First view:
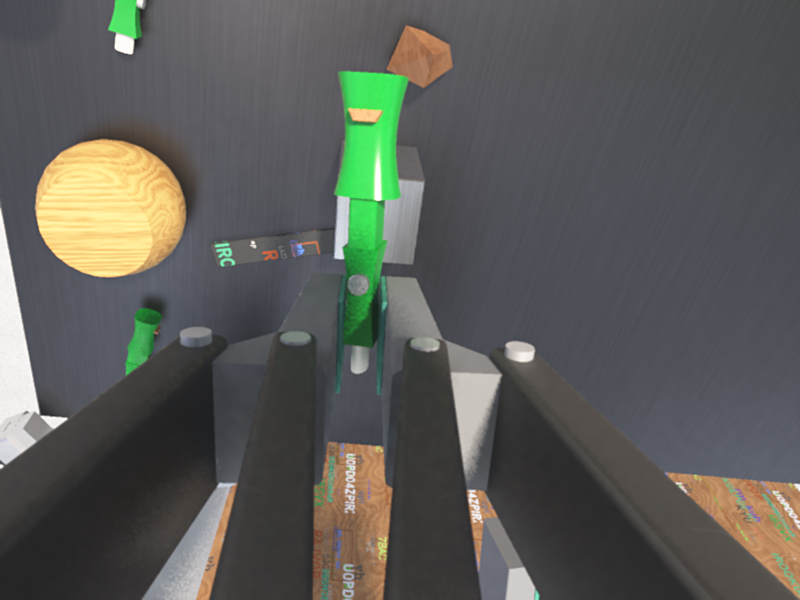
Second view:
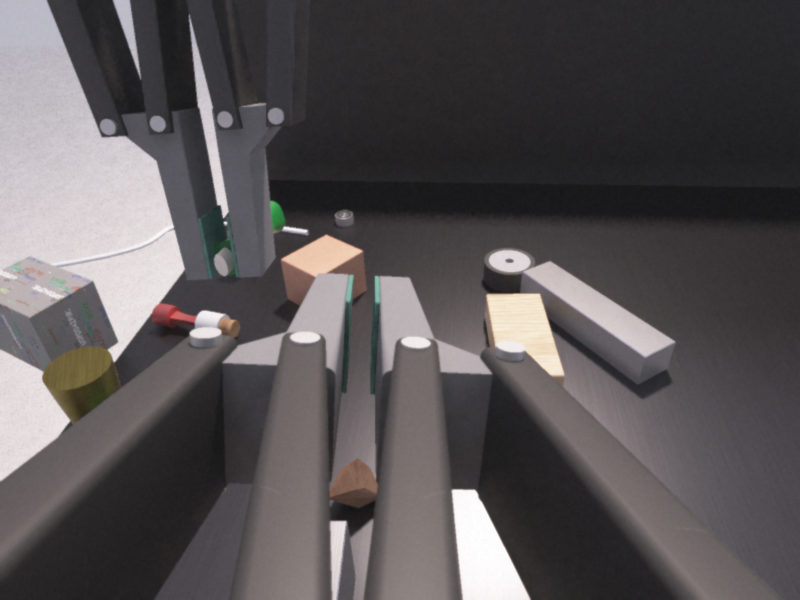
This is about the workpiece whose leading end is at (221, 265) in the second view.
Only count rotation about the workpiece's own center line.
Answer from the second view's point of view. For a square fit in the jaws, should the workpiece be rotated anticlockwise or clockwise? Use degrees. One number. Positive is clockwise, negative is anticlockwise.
11.5
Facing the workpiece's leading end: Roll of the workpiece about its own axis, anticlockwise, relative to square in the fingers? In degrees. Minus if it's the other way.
11.5
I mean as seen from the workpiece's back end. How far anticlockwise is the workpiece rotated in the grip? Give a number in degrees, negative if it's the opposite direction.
-11.5
